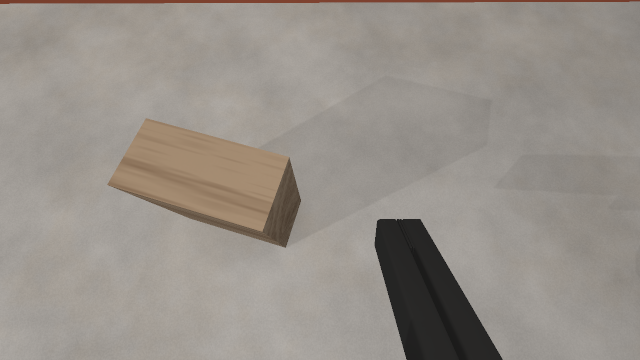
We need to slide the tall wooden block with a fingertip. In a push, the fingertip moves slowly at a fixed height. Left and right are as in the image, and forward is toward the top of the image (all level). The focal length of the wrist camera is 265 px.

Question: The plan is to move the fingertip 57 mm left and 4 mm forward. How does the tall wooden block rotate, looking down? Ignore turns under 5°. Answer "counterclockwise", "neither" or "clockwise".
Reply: clockwise
